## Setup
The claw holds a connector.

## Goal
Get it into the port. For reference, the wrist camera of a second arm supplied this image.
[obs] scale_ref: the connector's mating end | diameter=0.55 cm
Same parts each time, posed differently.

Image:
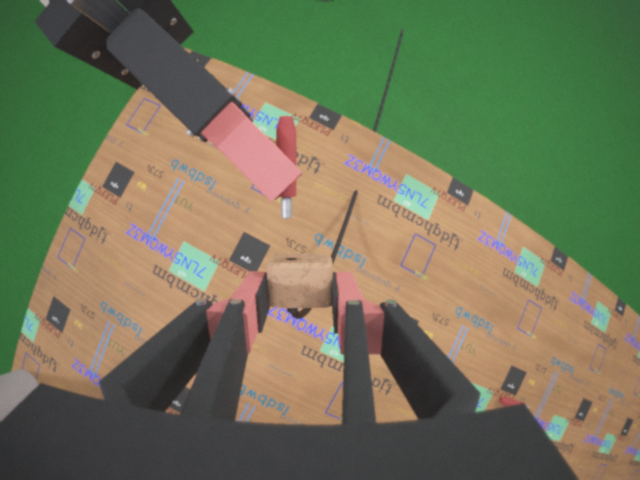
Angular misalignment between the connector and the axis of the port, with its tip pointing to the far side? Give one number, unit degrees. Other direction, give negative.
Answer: 2

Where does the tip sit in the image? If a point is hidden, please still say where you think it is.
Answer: (286, 218)

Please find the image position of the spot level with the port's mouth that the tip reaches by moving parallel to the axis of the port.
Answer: (287, 259)

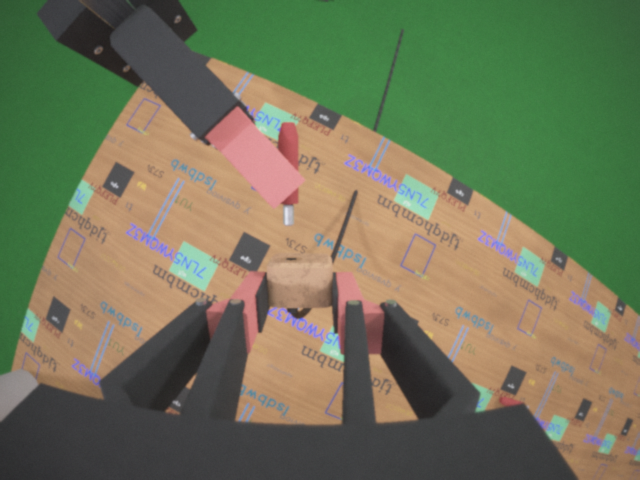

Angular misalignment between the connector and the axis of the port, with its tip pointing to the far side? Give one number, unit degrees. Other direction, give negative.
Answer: 1

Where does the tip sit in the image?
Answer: (288, 225)

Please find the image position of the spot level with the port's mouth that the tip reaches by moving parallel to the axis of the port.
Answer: (289, 259)

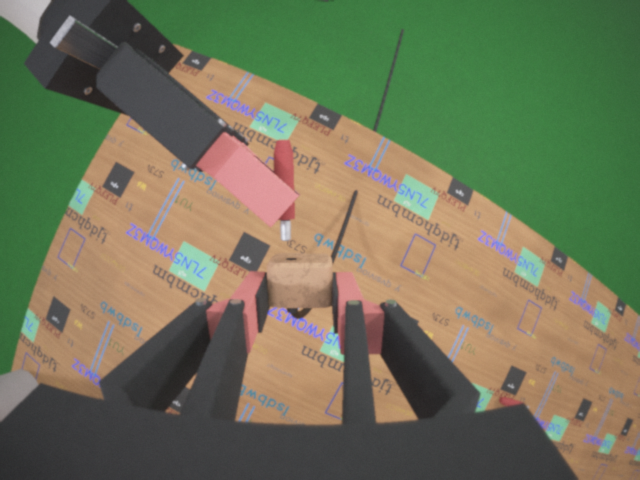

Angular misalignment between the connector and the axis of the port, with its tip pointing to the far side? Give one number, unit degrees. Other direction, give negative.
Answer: -2

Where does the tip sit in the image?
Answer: (285, 240)

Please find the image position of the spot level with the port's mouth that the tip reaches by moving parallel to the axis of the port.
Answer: (286, 259)

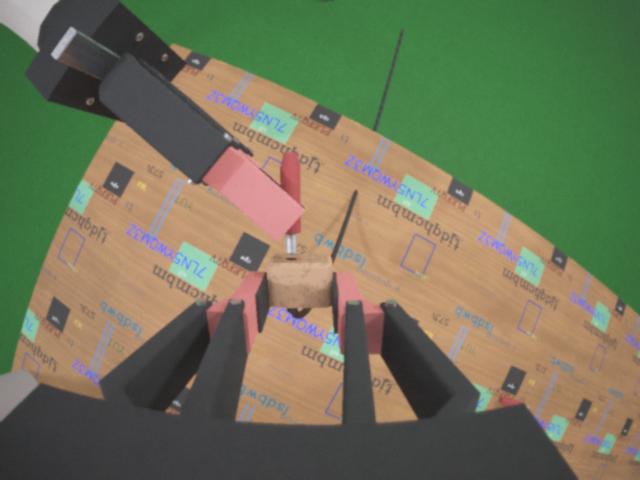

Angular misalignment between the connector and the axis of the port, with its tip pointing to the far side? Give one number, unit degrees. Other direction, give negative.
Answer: 0

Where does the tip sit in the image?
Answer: (291, 253)

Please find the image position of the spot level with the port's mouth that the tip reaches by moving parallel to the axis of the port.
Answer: (291, 259)

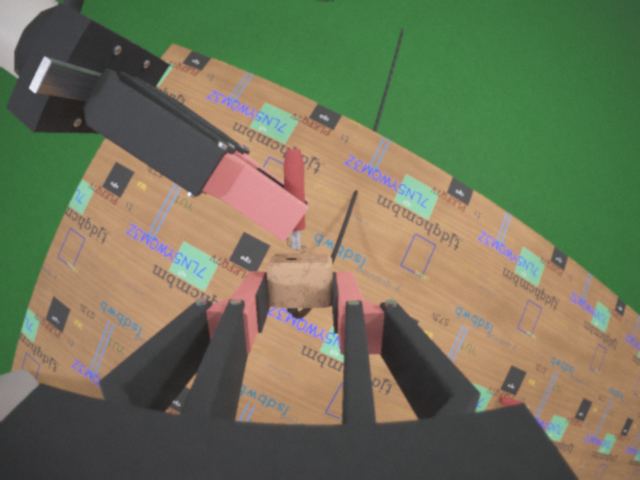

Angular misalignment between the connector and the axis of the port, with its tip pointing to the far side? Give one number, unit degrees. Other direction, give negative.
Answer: 9

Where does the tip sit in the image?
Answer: (296, 248)

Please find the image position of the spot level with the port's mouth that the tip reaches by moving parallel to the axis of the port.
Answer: (296, 257)

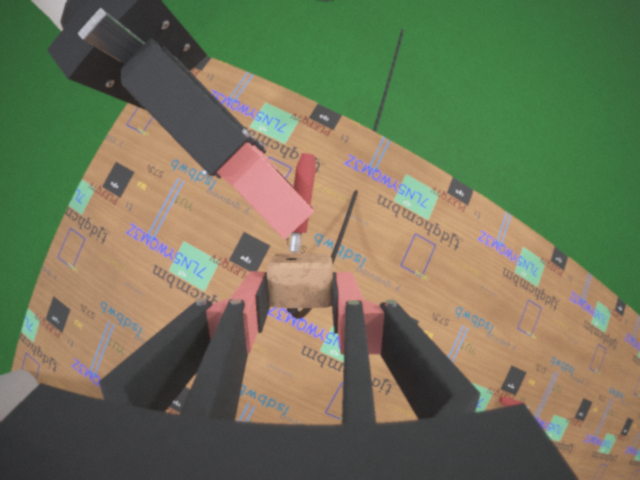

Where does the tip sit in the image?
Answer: (294, 251)

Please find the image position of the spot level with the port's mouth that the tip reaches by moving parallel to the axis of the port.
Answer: (294, 257)

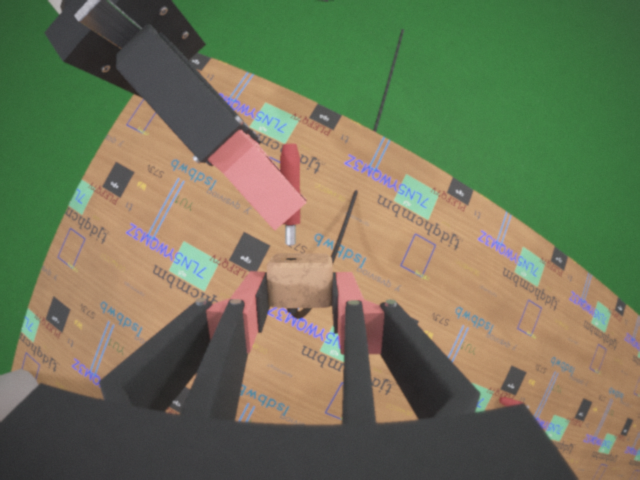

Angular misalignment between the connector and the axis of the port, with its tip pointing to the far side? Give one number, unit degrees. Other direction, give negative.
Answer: 0

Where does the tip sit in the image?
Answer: (290, 245)

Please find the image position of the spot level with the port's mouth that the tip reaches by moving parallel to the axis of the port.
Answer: (290, 259)

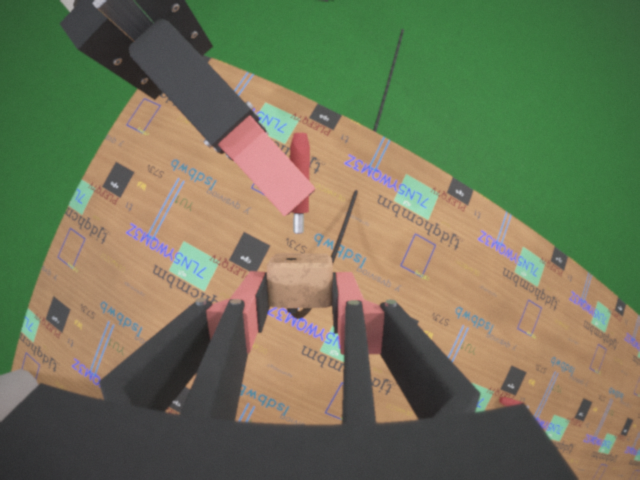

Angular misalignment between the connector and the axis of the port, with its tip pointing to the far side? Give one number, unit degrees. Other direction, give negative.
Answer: 0

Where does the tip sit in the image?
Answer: (298, 233)

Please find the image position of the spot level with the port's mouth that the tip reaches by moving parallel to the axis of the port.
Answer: (298, 258)
